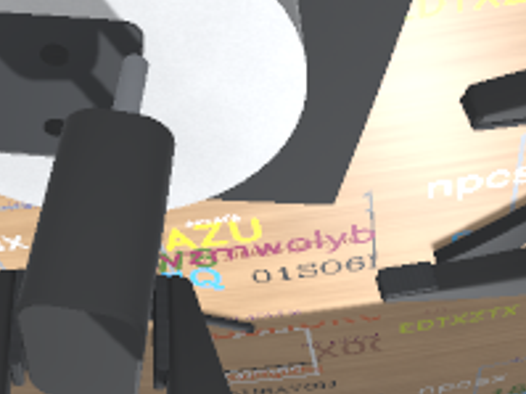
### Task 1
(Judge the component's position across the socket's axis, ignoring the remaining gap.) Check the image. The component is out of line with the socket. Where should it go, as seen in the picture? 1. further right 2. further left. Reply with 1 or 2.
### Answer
2

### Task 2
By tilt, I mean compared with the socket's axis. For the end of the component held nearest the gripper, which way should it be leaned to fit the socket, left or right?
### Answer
right

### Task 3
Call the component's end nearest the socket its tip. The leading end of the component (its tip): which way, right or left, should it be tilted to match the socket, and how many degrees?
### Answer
Left, 6°

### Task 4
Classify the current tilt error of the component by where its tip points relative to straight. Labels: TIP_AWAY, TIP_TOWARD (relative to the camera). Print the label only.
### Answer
TIP_TOWARD
